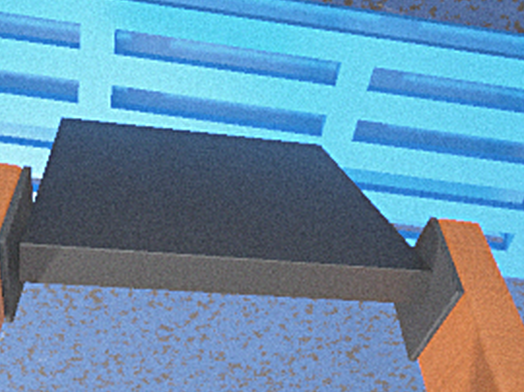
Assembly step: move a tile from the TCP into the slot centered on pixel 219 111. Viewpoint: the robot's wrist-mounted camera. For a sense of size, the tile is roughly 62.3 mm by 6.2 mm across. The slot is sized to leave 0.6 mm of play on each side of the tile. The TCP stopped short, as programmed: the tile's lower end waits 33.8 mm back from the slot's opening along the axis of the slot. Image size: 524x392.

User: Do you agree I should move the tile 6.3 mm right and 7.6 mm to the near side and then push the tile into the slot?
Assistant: No. That move goes the wrong way. Swing the tile's rear end 8 deg left and 10 deg to the far side, pivoting on its leading end. Shift the tile 6.3 mm right and 7.6 mm to the far side. Then guide it straight in.
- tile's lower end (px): [194, 143]
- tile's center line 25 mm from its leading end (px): [207, 183]
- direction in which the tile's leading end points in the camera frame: [-0.14, -0.38, 0.91]
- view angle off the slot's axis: 26 deg
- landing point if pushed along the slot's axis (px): [198, 86]
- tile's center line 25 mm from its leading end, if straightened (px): [189, 201]
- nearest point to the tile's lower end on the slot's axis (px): [219, 171]
